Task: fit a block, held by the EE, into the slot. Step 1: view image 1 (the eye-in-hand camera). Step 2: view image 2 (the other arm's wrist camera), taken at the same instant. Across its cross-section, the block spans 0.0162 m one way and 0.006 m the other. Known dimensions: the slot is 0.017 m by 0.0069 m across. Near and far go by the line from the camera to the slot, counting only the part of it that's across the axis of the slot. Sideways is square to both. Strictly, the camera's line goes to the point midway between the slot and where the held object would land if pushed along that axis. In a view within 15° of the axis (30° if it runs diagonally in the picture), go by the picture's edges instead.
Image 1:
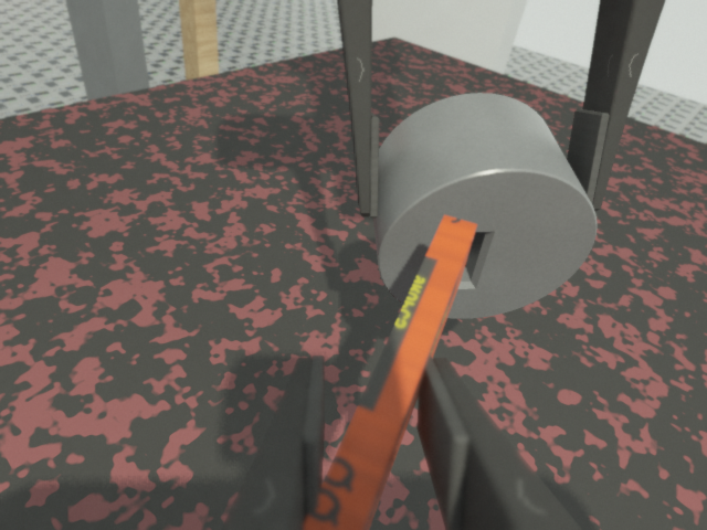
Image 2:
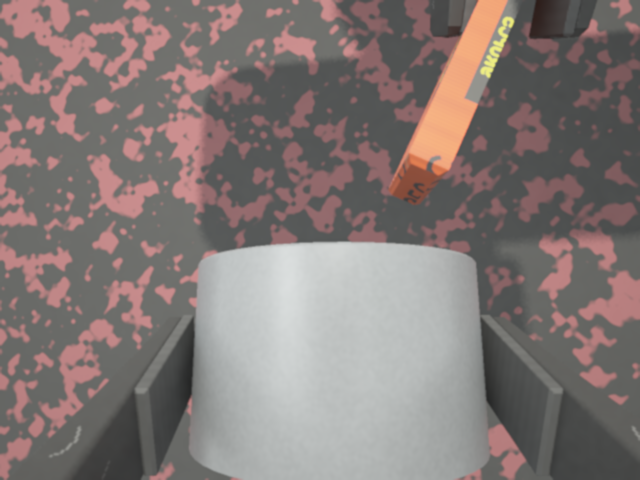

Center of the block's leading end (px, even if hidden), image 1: x=454, y=247
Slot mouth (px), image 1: x=464, y=262
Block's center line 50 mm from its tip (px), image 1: x=352, y=497
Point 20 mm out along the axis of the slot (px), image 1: x=483, y=333
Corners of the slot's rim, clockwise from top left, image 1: x=456, y=236, x=487, y=236, x=471, y=285, x=444, y=285
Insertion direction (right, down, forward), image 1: [-0.02, -0.74, 0.67]
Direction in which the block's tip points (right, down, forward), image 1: [0.41, -0.68, 0.60]
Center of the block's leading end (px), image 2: x=412, y=186
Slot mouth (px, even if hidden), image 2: x=356, y=269
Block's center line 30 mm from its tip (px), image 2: x=480, y=35
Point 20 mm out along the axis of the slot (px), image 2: x=354, y=169
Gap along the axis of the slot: 11.0 mm
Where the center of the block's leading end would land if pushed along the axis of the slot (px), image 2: x=415, y=254
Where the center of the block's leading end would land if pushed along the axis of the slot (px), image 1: x=444, y=209
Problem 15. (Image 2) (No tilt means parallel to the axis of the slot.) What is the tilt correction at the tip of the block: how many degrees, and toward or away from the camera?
5° away from the camera
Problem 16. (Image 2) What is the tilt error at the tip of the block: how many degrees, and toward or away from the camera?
5° toward the camera
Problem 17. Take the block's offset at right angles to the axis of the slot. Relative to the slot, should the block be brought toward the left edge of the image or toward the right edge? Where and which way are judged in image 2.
It should be brought toward the left edge.
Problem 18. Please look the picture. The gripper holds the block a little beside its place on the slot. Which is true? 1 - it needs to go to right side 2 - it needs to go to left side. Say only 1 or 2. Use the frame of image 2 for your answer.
2
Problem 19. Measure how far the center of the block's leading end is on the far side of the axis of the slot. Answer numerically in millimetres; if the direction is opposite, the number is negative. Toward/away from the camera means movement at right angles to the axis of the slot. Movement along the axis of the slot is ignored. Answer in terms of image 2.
-14.8
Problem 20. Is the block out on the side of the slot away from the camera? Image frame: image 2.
No
